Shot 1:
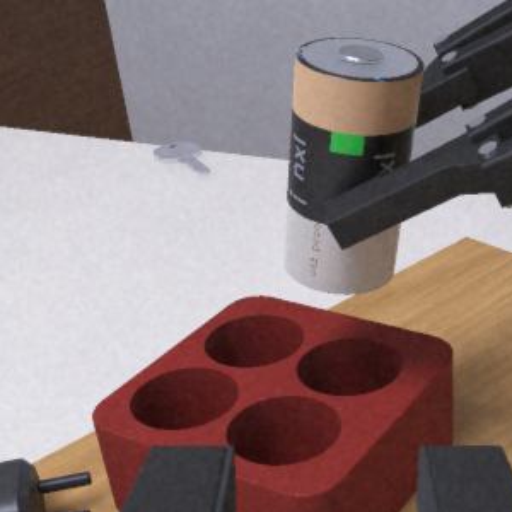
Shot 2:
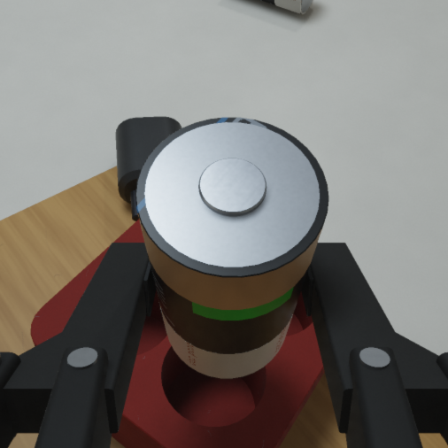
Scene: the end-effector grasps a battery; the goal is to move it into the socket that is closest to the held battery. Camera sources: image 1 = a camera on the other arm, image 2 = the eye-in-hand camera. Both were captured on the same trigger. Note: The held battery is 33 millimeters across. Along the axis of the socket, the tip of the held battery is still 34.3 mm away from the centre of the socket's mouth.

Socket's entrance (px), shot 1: [349, 365]
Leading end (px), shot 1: [338, 266]
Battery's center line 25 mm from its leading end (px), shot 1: [346, 187]
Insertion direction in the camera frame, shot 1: [0.08, 0.82, 0.57]
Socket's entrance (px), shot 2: [214, 373]
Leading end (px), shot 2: [226, 316]
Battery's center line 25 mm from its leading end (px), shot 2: [228, 277]
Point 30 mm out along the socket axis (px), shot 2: [220, 327]
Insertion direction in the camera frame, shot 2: [-0.08, 0.65, 0.76]
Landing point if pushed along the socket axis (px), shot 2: [218, 370]
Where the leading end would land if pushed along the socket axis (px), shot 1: [346, 363]
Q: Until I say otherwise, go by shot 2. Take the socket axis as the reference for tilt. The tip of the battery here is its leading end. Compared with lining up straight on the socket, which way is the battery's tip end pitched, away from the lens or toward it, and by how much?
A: Away from the lens, 9°
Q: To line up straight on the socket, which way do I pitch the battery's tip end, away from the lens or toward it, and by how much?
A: Toward the lens, 9°
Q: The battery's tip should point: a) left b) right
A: a
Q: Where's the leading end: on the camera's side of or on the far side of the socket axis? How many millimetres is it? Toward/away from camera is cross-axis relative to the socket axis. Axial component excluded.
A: 1.0 mm to the far side
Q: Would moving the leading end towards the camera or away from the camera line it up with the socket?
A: Towards
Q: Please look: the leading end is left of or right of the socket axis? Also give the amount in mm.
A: 1.2 mm right
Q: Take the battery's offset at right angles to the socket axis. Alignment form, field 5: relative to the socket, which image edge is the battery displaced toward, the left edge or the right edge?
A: Right edge
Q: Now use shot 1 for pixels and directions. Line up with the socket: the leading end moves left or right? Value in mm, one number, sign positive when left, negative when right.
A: -0.8
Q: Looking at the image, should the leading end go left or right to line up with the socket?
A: Right
